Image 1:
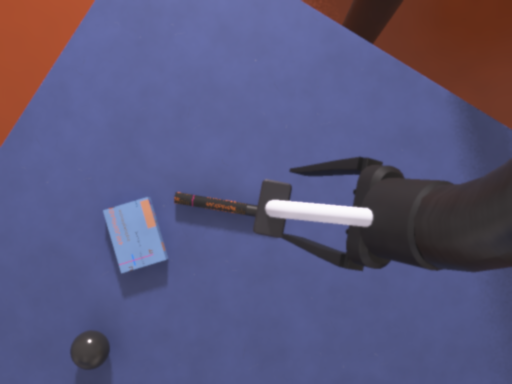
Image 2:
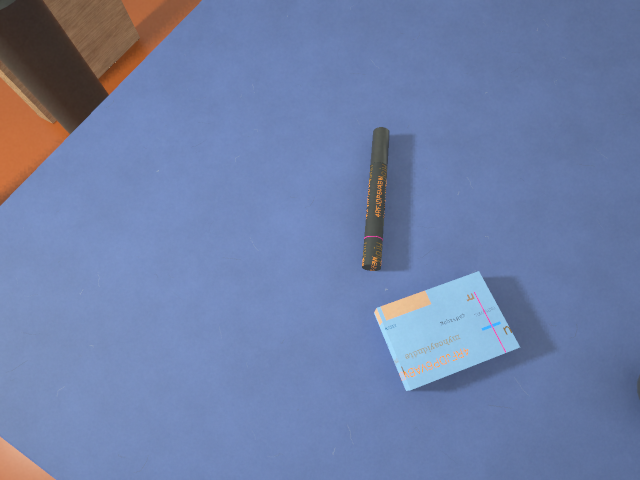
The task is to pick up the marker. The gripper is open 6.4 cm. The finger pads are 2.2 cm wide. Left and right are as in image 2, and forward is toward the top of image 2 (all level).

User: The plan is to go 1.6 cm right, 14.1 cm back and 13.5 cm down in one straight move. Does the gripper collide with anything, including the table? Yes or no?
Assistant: No
